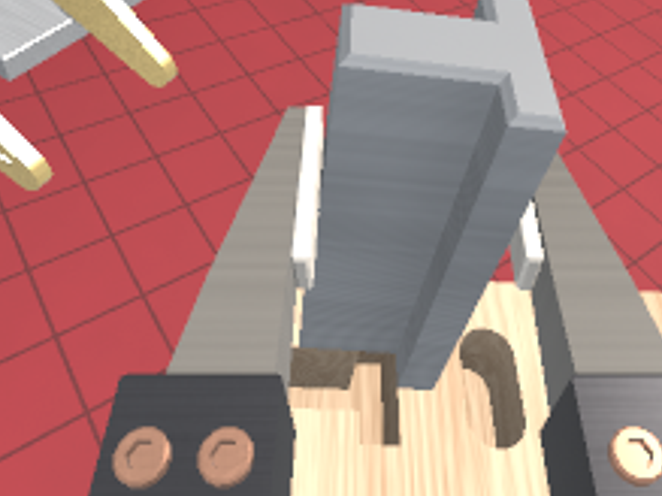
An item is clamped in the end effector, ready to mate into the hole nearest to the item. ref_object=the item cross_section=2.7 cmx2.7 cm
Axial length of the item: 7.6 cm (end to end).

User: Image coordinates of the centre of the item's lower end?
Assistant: [364, 325]
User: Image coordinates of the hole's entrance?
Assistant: [336, 378]
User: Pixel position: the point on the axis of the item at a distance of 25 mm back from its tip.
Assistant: [383, 259]
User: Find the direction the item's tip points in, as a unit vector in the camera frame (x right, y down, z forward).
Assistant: [-0.16, 0.69, 0.70]
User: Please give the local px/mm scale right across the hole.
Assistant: 4.4
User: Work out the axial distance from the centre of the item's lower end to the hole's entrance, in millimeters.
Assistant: 20.7
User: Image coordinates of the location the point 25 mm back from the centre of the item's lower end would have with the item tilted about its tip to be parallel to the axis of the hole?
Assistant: [383, 259]
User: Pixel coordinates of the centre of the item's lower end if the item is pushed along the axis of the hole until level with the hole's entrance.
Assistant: [352, 368]
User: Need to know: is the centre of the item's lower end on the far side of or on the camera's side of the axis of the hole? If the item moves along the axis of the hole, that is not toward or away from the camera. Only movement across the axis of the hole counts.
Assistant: Far side
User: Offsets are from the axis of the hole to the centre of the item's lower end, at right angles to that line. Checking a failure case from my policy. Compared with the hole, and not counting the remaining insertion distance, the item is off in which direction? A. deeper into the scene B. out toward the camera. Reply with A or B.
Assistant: A
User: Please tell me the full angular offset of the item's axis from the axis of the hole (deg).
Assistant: 0
